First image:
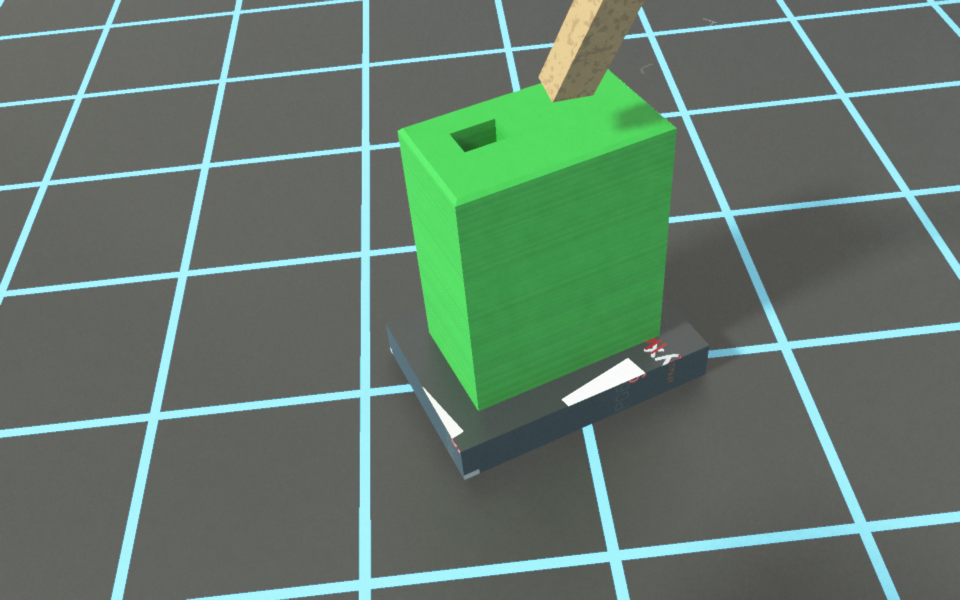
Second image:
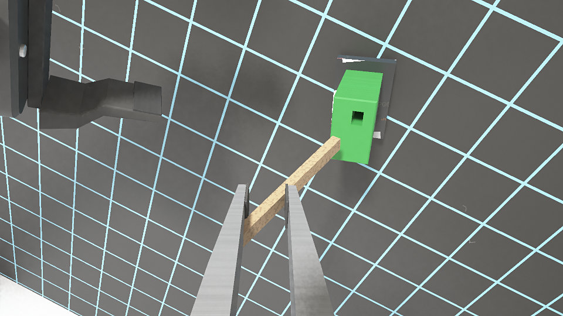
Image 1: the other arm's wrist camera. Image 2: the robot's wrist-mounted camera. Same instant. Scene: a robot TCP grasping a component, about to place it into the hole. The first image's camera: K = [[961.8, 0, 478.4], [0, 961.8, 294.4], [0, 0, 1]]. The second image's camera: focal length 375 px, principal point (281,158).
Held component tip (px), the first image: (566,86)
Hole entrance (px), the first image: (480,135)
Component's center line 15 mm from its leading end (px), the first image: (602,13)
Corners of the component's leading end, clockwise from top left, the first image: (538,77), (579,70), (593,95), (552,102)
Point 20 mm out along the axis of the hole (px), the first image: (470,22)
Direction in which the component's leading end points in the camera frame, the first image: [-0.26, 0.49, 0.83]
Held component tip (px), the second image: (336,142)
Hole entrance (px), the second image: (357,118)
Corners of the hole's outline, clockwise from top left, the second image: (352,110), (363,112), (361,126), (350,124)
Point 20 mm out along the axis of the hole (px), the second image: (352,134)
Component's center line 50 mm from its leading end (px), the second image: (279,198)
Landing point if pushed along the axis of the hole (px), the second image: (339,134)
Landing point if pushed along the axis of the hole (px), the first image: (566,141)
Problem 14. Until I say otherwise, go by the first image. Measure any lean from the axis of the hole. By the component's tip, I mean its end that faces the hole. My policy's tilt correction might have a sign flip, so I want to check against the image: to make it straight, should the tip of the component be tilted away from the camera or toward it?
The tip should be tilted toward the camera.
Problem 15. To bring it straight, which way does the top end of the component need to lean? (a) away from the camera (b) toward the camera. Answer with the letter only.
a
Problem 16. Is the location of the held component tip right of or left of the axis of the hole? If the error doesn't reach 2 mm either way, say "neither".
Right
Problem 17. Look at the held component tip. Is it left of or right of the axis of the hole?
Right
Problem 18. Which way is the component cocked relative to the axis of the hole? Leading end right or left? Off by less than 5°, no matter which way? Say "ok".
Left
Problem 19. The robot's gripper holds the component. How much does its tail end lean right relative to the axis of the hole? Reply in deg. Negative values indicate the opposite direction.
19.1
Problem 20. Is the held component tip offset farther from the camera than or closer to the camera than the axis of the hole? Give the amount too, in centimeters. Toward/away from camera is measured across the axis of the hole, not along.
Closer, 0.32 cm
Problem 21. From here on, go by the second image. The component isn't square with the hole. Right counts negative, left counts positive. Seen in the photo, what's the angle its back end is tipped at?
19.6°
